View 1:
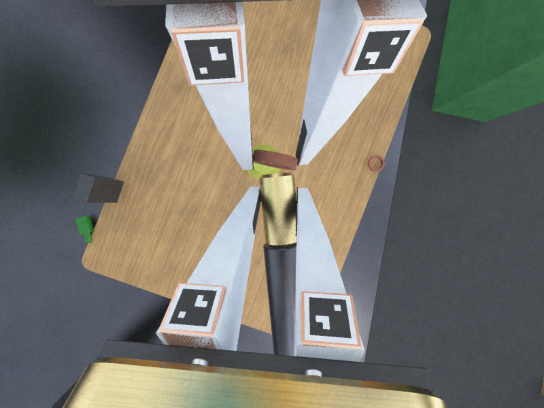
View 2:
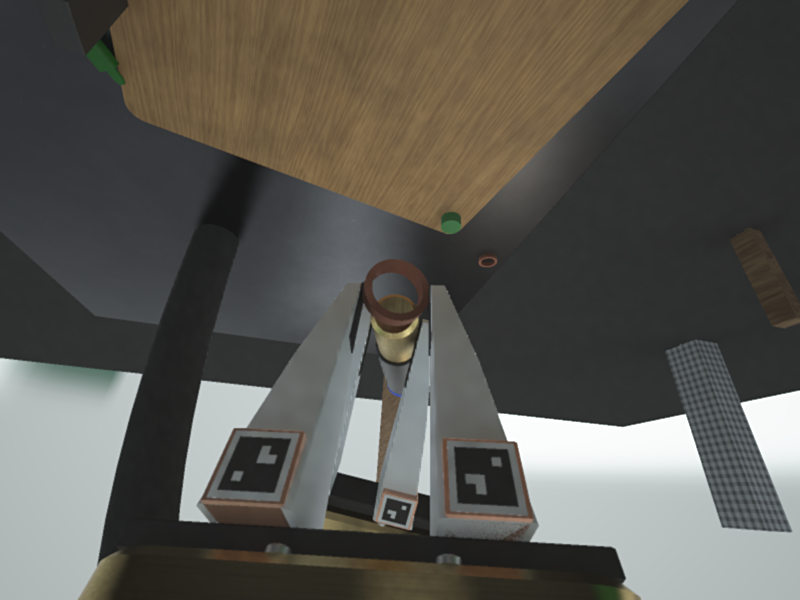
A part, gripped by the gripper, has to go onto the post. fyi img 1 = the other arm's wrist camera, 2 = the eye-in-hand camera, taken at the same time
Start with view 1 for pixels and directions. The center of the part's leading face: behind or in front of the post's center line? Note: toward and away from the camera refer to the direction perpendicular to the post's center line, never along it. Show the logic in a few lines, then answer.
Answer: View 1: leading end at [273, 165], post at [276, 173]
View 2: leading end at [394, 295], post at [394, 314]
Let g be the gap along the axis, d the offset away from view 1's camera, and s the offset to the right in view 1
s ≈ -1.1 mm
In view 1 it looks 5.3 mm out along the axis: 1.0 g - 0.02 d = 5.3
In view 2 it looks 8.5 mm out along the axis: 0.38 g + 0.89 d - 0.25 s = 8.5
Solving: g = 5.4 mm, d = 6.9 mm
Final answer: Behind

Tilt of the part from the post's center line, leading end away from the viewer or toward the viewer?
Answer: Toward

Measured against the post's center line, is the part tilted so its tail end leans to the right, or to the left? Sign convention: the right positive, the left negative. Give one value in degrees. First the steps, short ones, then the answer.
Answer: Leading end at [273, 165]
10 mm back along its center line: [276, 150]
If it were straight, that would be at [272, 150]
The difference has a component of 4.5 px to the right
At about 1.56 px/mm, that's 4.5 / 1.56 = 2.9 mm
Its tail end leans asin(2.9 / 10) = 17° that way, so its leading end points to the left
Final answer: 17
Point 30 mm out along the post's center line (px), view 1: [271, 124]
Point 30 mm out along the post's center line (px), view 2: [390, 284]
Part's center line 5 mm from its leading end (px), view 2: [396, 290]
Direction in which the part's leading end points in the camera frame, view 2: [-0.26, 0.39, 0.88]
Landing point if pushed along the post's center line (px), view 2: [394, 300]
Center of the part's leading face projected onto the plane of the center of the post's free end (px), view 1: [274, 174]

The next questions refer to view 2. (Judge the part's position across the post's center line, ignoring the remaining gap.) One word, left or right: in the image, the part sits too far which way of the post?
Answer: right
